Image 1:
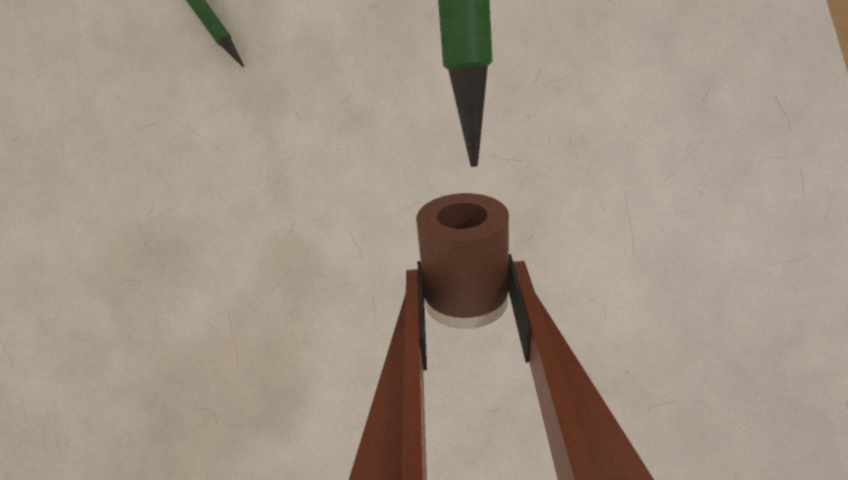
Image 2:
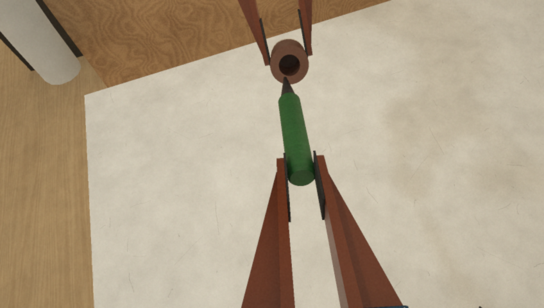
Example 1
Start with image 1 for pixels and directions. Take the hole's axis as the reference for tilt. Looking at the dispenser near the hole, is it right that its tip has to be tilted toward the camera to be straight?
No
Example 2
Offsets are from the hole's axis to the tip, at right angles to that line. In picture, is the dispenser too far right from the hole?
Yes
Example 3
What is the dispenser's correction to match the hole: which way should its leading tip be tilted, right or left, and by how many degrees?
Left, 1.7 degrees
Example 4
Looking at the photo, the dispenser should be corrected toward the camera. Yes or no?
Yes
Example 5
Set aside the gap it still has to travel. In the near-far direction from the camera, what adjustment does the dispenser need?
Move it nearer the camera.
